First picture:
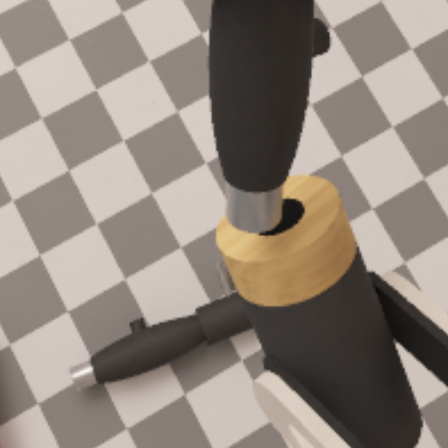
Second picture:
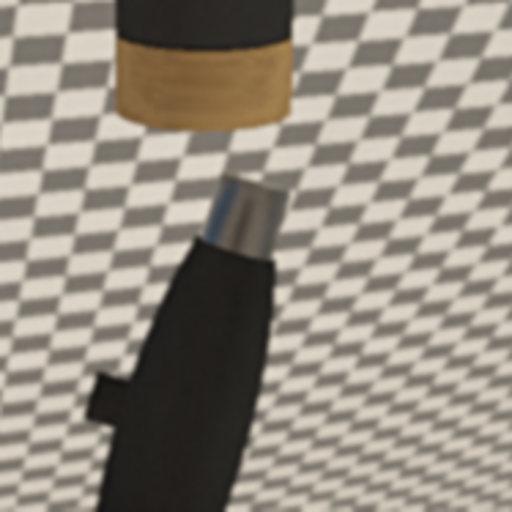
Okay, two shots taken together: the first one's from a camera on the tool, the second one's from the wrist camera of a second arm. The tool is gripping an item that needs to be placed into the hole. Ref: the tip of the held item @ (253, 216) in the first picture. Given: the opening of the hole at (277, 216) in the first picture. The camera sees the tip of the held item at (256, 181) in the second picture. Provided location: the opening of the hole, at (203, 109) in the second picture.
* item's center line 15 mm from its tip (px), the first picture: (258, 112)
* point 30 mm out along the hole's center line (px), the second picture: (199, 412)
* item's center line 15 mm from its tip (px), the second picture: (208, 341)
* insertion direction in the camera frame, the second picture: [0.02, -1.00, -0.09]
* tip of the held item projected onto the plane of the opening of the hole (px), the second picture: (257, 121)
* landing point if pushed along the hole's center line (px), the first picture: (268, 251)
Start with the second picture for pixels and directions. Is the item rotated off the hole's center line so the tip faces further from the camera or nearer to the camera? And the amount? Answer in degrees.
13° further
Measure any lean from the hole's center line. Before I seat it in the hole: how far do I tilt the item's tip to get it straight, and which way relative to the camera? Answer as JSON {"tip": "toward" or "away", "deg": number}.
{"tip": "toward", "deg": 13}
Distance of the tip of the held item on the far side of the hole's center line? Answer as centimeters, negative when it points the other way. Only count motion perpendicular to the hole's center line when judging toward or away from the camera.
-0.45
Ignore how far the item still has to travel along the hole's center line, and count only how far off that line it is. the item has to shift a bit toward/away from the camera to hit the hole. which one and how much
away, 4.5 mm
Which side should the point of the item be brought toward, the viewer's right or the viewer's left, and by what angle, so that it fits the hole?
The viewer's left, 16°
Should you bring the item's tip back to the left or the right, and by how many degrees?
The left, 16°
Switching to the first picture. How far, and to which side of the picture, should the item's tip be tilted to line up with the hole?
20° to the right
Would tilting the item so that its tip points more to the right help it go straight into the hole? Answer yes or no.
yes
